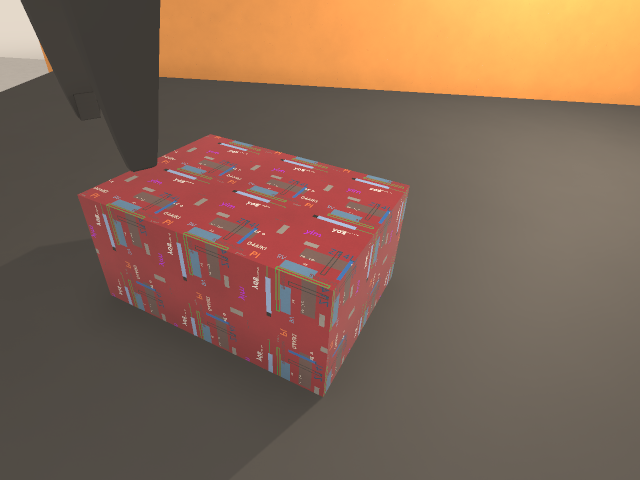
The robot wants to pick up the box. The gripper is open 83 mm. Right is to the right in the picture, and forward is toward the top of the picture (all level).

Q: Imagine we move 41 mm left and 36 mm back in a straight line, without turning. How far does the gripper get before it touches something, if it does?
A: All the way
